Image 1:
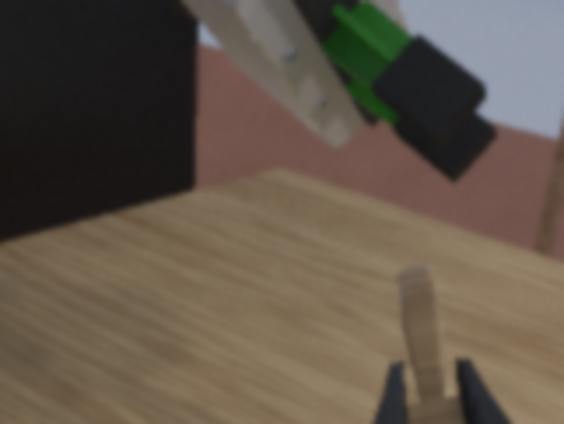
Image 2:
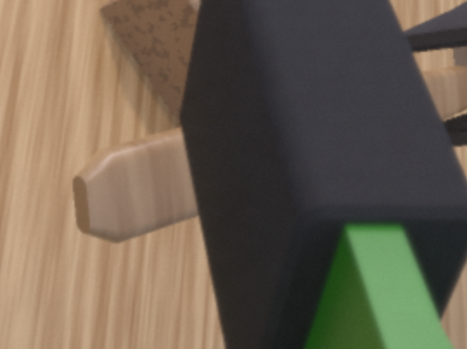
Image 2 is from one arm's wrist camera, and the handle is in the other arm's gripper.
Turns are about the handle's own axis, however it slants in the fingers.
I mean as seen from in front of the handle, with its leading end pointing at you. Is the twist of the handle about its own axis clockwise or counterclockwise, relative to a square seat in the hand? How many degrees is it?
9° clockwise
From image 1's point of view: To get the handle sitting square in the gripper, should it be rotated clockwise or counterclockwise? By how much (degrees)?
9° clockwise
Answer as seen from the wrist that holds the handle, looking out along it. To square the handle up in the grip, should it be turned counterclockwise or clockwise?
clockwise
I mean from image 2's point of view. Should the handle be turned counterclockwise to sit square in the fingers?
yes
